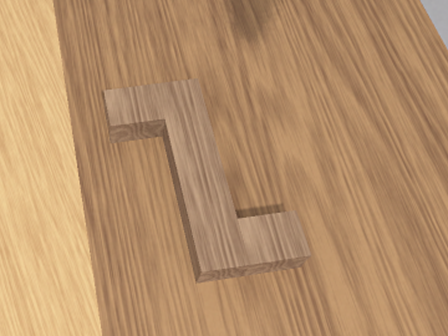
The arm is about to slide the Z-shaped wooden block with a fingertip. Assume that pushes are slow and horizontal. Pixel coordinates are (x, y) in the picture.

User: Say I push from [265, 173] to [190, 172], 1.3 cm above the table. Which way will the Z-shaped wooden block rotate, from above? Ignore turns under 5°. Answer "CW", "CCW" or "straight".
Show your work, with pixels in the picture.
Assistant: In the picture, it goes mostly left.
The center of mass is at [197, 174].
The push's line passes through the center of mass.
Pushing left, through the center of mass, slides it with almost no turn.
Answer: straight
